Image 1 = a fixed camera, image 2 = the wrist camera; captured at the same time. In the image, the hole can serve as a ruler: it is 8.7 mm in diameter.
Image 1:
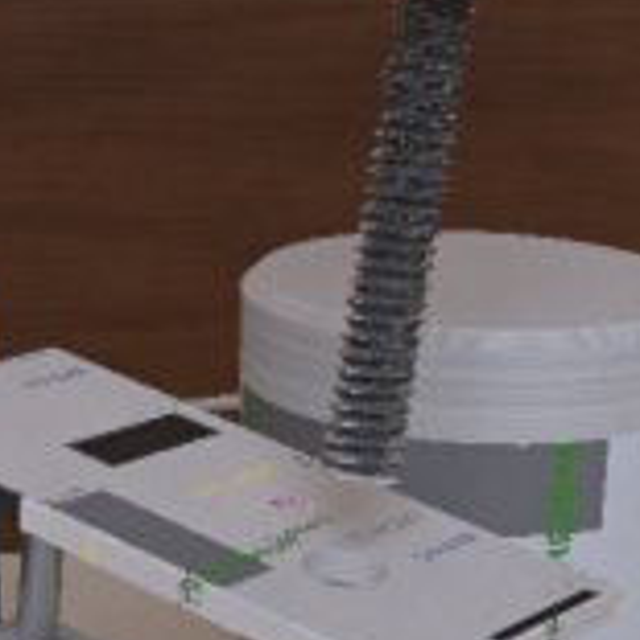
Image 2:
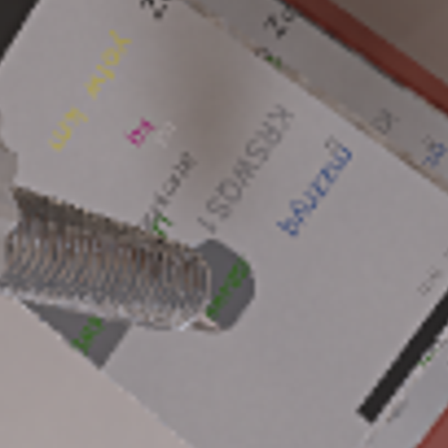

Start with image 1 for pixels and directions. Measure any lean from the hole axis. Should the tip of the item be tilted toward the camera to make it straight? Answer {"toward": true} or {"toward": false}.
{"toward": false}

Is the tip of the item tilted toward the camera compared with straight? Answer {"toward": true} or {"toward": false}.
{"toward": true}

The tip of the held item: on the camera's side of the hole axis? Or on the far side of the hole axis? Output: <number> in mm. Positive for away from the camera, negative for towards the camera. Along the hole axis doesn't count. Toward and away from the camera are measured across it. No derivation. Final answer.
1

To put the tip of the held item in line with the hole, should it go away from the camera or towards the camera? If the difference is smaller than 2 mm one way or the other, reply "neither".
neither
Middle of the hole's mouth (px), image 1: (344, 568)
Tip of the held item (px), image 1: (359, 476)
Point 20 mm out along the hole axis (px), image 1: (373, 373)
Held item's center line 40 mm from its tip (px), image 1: (430, 39)
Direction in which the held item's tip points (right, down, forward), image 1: [-0.16, 0.93, 0.33]
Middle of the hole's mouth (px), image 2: (210, 286)
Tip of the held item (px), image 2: (172, 287)
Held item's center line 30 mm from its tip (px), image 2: (19, 244)
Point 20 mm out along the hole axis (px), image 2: (120, 306)
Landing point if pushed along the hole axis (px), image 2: (211, 278)
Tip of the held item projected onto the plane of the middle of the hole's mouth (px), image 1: (346, 565)
